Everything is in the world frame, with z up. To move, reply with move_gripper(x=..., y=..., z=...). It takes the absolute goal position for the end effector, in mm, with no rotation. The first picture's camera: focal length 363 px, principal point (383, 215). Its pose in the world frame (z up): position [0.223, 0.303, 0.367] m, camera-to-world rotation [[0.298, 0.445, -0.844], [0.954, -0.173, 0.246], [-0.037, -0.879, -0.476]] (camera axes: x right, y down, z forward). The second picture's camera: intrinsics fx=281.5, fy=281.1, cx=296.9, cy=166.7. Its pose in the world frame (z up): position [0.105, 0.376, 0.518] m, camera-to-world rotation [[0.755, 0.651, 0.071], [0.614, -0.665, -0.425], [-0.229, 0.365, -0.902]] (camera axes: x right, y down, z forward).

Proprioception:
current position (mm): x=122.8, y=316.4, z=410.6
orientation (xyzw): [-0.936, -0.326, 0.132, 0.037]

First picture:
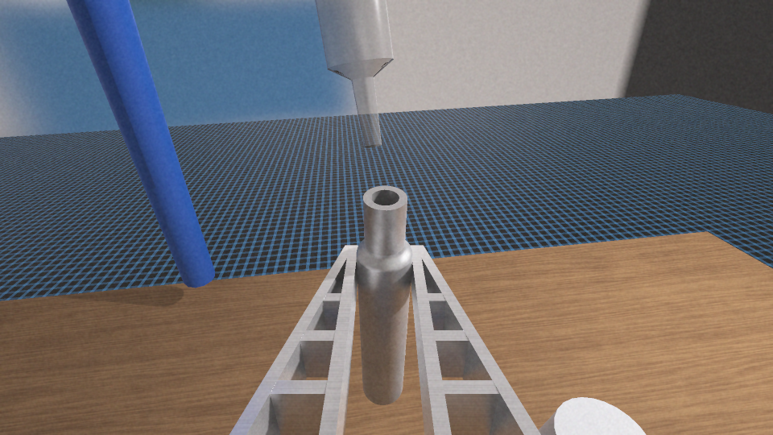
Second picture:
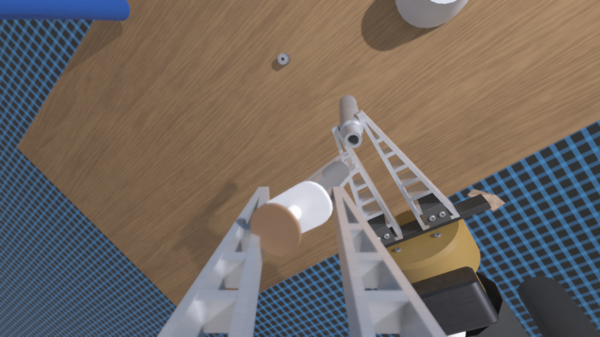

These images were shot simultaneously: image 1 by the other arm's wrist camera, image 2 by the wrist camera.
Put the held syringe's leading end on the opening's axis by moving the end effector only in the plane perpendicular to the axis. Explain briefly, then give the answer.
Now at x=122.8, y=316.4, z=410.6
Move by x=-3.0, y=4.3, z=0.4
x: 122.8 - 3.0 = 119.8
y: 316.4 + 4.3 = 320.7
z: 410.6 + 0.4 = 411.0
=> move_gripper(x=119.8, y=320.7, z=411.0)
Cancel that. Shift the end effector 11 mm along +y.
move_gripper(x=122.8, y=327.4, z=410.6)
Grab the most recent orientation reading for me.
[-0.936, -0.326, 0.132, 0.037]
